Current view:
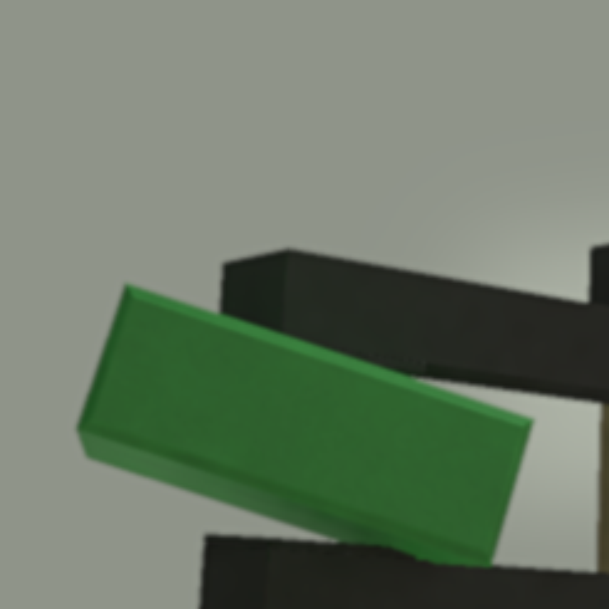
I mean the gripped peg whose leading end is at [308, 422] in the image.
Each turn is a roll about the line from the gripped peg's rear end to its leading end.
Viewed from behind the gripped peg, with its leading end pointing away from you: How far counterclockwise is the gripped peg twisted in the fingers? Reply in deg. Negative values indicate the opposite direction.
14
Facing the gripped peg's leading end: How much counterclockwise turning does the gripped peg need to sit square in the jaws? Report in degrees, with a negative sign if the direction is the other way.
14
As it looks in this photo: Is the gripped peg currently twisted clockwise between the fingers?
yes
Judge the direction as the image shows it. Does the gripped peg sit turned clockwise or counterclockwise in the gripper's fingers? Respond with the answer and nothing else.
clockwise
